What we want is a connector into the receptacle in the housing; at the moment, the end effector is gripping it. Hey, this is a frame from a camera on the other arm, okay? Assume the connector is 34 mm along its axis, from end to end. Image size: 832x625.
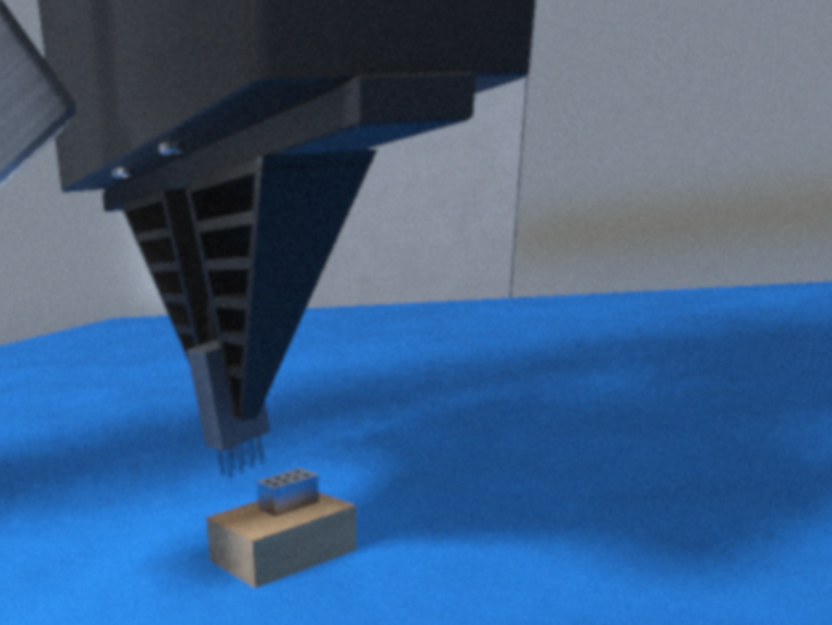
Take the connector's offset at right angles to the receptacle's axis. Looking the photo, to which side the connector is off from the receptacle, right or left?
Left

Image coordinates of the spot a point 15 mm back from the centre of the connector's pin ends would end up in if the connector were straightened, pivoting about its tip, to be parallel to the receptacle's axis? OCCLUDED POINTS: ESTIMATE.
(238, 412)

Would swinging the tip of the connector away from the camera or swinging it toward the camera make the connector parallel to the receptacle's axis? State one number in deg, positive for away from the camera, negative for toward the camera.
-4

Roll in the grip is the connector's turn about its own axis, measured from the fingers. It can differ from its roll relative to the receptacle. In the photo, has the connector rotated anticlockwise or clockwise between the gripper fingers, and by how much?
It has rotated 11° anticlockwise between the fingers.

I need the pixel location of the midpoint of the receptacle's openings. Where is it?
(287, 477)

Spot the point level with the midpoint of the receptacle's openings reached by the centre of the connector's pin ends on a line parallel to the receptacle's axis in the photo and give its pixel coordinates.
(244, 492)

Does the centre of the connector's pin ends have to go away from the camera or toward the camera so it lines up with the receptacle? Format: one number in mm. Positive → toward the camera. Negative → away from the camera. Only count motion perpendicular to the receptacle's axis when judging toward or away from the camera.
-9.0

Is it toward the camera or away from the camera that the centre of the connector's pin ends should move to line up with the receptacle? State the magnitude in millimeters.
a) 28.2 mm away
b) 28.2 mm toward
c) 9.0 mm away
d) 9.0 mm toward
c

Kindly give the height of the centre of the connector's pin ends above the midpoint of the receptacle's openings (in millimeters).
6.6 mm

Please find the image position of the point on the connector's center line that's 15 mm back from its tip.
(233, 414)

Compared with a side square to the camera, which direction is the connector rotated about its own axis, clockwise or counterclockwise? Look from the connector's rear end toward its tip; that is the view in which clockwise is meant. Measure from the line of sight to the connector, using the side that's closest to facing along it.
Counterclockwise

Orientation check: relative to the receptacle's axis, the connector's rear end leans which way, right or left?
Left

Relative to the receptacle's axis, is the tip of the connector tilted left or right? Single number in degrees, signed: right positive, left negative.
+5

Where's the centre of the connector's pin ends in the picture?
(242, 468)

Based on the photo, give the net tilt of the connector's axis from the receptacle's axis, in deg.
6°
